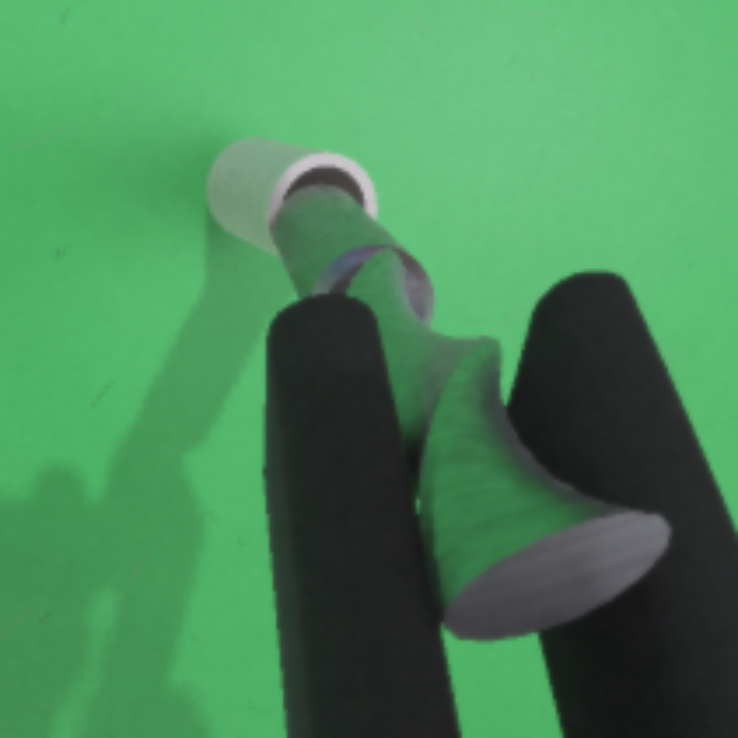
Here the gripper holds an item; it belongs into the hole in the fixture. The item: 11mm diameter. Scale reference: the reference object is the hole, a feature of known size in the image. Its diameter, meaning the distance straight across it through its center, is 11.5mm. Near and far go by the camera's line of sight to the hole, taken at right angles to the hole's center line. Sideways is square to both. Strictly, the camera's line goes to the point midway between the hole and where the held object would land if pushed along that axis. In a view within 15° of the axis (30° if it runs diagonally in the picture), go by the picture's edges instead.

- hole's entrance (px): (323, 212)
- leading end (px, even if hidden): (318, 227)
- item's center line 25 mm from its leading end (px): (351, 276)
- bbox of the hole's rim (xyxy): [280, 165, 365, 258]
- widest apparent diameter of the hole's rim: 94 px
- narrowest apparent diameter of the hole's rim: 84 px
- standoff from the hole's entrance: 1.4 mm
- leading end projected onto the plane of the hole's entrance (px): (313, 226)
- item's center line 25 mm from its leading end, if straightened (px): (420, 267)
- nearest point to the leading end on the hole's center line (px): (328, 214)

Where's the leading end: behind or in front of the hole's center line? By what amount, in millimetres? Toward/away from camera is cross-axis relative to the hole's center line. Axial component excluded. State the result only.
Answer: 0.7 mm in front

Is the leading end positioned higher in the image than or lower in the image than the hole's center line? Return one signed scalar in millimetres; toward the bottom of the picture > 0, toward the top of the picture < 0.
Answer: 2.0

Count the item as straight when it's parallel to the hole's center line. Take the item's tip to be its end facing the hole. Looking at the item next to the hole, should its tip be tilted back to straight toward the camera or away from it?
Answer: Its tip should be tilted back toward the camera.

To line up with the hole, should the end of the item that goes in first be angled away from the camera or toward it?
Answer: toward
